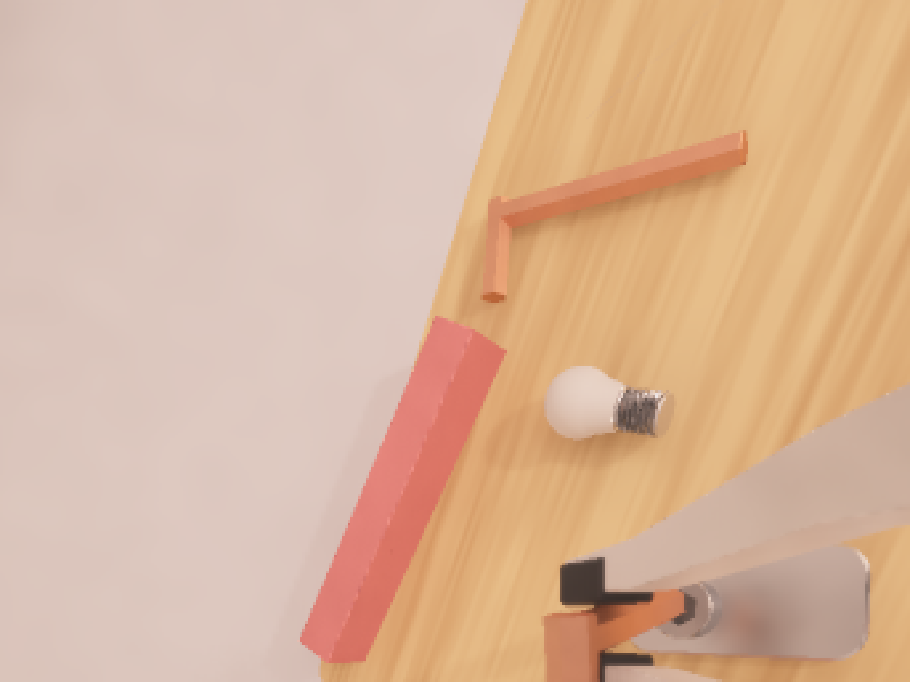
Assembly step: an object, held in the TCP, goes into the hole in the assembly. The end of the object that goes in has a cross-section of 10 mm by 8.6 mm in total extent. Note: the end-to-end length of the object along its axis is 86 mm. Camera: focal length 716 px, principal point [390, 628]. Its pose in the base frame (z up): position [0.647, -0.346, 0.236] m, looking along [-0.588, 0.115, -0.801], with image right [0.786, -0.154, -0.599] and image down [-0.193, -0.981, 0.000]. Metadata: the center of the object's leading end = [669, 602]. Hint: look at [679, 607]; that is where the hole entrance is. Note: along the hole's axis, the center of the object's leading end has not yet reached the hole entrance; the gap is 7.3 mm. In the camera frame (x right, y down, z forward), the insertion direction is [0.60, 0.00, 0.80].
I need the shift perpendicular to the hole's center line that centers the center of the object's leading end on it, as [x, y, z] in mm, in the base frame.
[0.6, -1.4, 0.0]
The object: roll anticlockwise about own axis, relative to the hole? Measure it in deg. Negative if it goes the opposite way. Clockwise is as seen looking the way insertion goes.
+2
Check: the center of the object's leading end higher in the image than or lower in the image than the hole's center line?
Higher
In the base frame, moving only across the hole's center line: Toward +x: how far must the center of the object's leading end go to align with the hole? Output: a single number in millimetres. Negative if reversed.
+0.6
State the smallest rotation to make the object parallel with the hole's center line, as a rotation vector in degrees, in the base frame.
[-7, -2, 0]
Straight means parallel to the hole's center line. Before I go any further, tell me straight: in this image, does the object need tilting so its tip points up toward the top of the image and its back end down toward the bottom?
No
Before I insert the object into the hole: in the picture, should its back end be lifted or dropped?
Lifted
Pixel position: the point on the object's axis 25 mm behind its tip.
[646, 611]
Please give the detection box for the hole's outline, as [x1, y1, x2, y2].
[663, 591, 695, 624]
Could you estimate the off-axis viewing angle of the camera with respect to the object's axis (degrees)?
13
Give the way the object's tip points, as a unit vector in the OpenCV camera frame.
[0.55, -0.12, 0.83]
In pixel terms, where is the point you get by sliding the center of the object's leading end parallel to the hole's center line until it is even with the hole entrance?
[676, 603]
